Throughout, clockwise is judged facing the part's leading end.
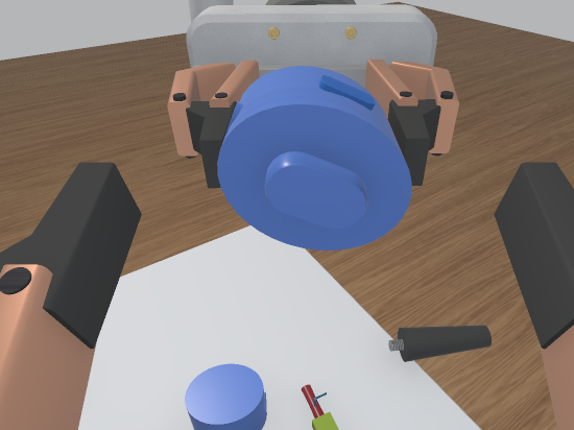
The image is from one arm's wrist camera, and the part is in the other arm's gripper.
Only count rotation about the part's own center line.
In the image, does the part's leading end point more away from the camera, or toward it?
toward
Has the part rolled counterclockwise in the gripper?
no
